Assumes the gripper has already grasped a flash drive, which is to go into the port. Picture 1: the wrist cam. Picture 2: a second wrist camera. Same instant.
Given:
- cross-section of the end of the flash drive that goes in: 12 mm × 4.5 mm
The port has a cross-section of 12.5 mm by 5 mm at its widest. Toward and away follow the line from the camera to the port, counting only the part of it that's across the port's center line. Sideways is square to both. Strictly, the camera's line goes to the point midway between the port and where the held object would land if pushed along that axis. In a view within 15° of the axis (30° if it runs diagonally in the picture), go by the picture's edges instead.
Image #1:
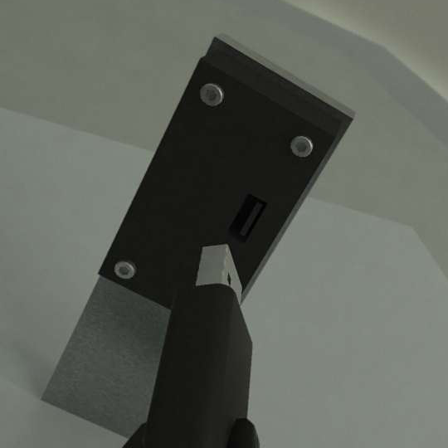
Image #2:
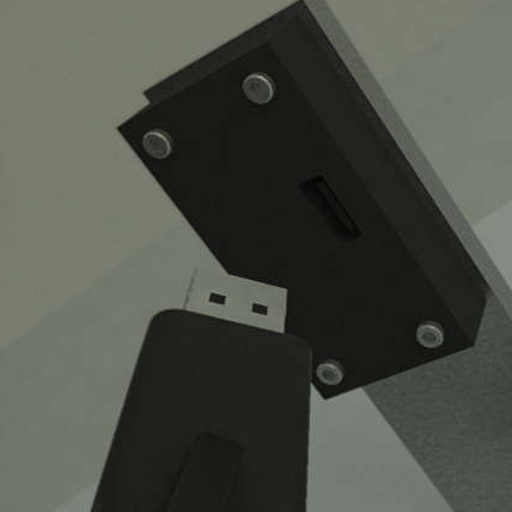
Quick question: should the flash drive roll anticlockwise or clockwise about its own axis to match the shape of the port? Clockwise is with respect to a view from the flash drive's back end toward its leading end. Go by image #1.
clockwise

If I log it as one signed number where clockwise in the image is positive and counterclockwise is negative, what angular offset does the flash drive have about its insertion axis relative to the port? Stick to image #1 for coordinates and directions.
-35°

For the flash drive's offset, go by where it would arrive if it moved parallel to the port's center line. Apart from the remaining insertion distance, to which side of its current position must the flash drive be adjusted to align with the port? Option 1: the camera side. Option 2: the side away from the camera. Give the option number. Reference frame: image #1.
2

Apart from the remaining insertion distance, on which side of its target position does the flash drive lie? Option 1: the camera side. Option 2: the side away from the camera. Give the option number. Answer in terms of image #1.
1

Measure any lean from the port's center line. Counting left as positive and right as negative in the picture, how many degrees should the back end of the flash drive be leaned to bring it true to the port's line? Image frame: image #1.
16°

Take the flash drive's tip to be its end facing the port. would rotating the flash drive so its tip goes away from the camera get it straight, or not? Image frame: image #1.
yes

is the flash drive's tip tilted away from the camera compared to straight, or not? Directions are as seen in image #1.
no
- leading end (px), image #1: (223, 267)
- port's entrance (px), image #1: (246, 219)
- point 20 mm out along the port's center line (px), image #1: (221, 260)
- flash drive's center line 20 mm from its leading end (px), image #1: (210, 360)
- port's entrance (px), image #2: (330, 210)
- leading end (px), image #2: (238, 290)
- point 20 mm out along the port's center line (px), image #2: (283, 281)
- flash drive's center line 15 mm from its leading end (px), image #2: (224, 369)
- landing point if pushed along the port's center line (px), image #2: (317, 182)
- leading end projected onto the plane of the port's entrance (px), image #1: (260, 203)

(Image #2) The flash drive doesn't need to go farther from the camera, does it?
Yes, it does.

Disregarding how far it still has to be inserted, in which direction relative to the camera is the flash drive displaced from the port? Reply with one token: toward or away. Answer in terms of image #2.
toward

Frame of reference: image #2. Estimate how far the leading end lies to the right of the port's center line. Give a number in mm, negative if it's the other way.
-4

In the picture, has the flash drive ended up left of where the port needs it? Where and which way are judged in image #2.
Yes
